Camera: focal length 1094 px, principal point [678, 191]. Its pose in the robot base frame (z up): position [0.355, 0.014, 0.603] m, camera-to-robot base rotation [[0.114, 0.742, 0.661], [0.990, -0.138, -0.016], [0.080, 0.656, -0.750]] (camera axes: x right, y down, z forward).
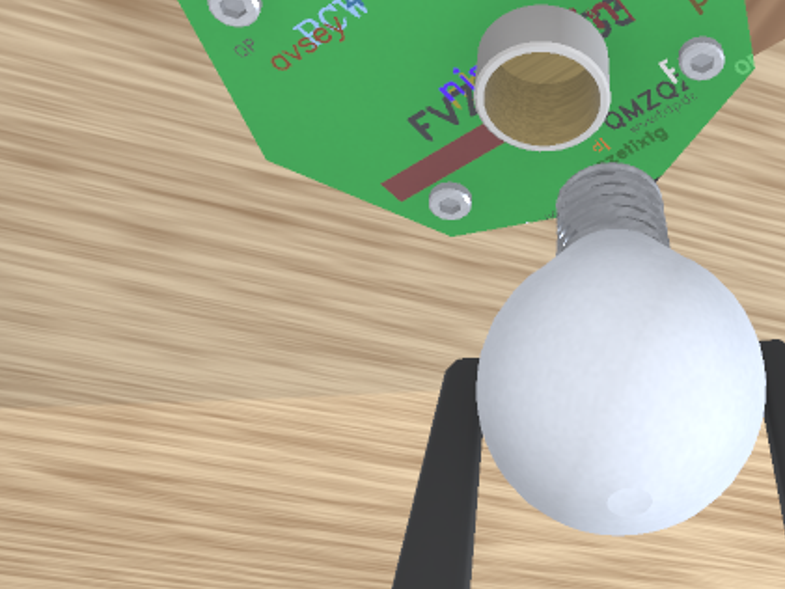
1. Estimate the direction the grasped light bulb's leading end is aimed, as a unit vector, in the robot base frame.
[0.08, -0.02, -1.00]

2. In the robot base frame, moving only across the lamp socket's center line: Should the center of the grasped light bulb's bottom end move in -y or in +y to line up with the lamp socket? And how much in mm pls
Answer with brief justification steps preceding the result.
Move right ≈ -8.4 mm, along [0.16, 0.99, 0.00]
Move away from the camera ≈ -10.8 mm, along [0.99, -0.16, 0.00]
y: -8.4 × 0.99 + -10.8 × -0.16 = -6.6 mm
Final answer: -y, 6.6 mm

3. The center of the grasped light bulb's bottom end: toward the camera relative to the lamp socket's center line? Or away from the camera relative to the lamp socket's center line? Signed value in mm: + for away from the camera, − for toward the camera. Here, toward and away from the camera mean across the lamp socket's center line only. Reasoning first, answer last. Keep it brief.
Leading end at [610, 203], lamp socket at [542, 100]
Gap along the axis ≈ 7.7 mm
Pushed straight in, it lands at [608, 165]
Its miss has a component of 65.6 px away from the camera
Scale that way ≈ 6.07 px/mm
Offset = 65.6 / 6.07 = 10.8 mm
Final answer: 10.8

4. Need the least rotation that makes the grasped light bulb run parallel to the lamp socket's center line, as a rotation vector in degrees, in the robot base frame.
[1, 4, 0]

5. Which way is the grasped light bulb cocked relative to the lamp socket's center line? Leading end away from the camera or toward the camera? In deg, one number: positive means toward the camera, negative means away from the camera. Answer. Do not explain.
-5
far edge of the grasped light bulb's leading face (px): [609, 244]
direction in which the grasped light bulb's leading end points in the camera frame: [-0.09, -0.59, 0.80]
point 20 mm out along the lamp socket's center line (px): [540, 206]
